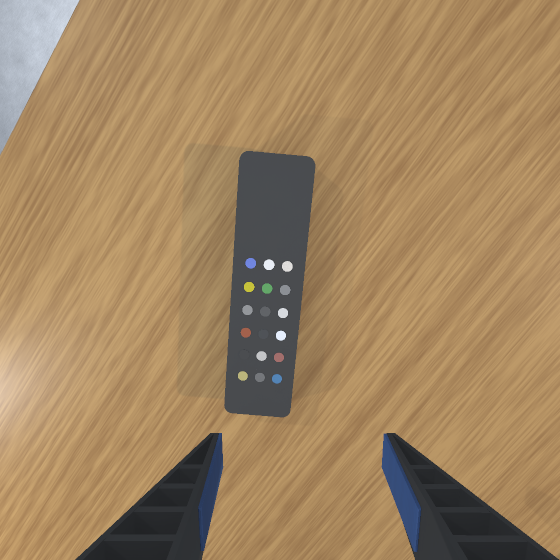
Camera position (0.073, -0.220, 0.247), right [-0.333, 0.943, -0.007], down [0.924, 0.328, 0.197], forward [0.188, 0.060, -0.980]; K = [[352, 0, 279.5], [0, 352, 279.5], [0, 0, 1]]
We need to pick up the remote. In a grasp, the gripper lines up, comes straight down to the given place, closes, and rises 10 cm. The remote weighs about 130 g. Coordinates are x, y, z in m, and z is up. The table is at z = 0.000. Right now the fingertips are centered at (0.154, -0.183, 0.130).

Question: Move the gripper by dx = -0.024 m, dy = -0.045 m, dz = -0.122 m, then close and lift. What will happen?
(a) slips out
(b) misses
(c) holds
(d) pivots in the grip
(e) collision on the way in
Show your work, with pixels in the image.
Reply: Open fingertips: (201, 283) and (287, 283)
Their height above the table: 0.008 m
Way in: a finger hits the remote at (287, 297).
Answer: e

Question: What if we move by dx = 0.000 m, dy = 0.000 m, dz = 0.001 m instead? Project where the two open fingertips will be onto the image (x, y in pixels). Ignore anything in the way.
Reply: (222, 452) and (383, 452)

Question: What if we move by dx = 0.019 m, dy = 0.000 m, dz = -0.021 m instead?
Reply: (217, 453) and (352, 453)

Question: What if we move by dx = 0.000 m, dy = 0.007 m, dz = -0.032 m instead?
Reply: (249, 409) and (378, 409)

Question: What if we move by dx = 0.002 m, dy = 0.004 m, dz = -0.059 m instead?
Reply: (246, 383) and (357, 383)

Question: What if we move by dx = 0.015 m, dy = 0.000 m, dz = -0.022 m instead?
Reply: (221, 444) and (355, 444)

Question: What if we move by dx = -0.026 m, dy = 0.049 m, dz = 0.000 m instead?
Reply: (369, 430) and (532, 431)

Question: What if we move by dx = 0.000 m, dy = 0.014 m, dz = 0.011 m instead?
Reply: (257, 483) and (429, 483)
